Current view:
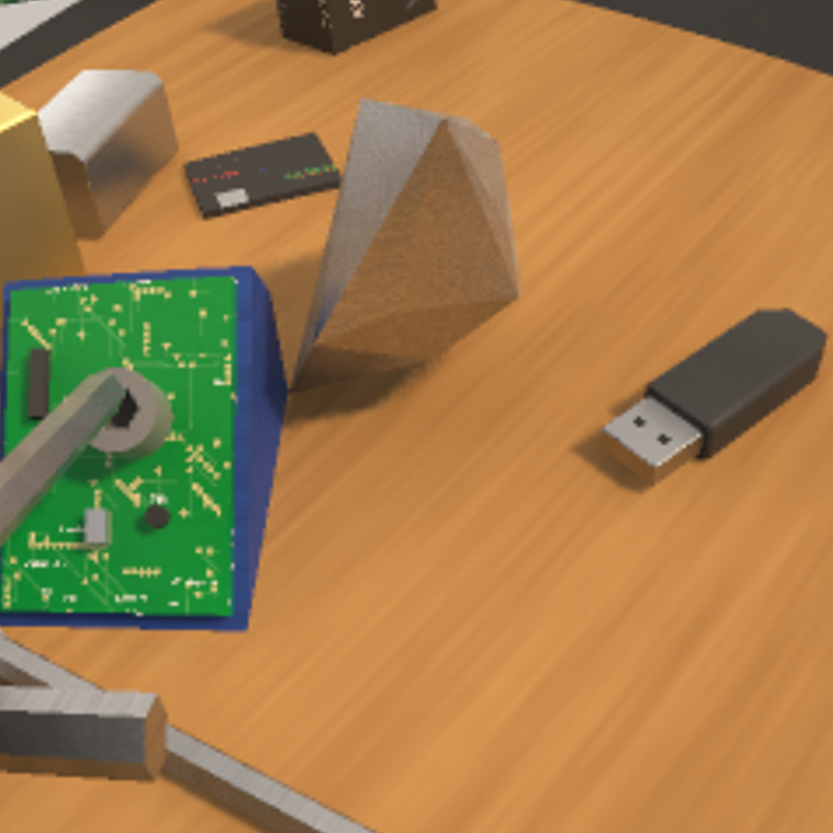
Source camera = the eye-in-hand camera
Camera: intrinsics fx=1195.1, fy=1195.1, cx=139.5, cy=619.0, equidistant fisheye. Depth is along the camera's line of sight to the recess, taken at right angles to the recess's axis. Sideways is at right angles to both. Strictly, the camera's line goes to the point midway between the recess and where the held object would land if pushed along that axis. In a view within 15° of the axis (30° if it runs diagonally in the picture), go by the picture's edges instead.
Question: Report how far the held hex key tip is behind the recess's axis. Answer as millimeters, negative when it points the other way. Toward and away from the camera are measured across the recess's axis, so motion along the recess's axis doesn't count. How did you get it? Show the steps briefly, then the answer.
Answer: Tip at (104, 392), recess at (115, 409)
Gap along the axis ≈ 12.4 mm
Pushed straight in, it lands at (132, 408)
Its miss has a component of 13.8 px toward the viewer
Scale that way ≈ 6.47 px/mm
Offset = 13.8 / 6.47 = 2.1 mm
=> -2.1
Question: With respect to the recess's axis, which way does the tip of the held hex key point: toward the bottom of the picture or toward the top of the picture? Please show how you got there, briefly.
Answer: Tip at (104, 392)
30 mm back along its center line: (28, 473)
If it were straight, that would be at (19, 343)
The difference has a component of 110.2 px toward the bottom of the picture
At about 8.92 px/mm, that's 110.2 / 8.92 = 12.4 mm
Its rear end leans asin(12.4 / 30) = 24° that way, so its tip points toward the top of the picture
=> up
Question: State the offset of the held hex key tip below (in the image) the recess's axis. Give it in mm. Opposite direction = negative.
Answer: -1.4
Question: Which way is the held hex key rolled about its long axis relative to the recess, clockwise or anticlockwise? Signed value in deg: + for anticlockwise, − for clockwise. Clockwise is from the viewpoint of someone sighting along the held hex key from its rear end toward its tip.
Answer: 0
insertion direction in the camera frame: [0.29, 0.01, 0.96]
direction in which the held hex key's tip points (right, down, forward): [0.26, -0.47, 0.84]
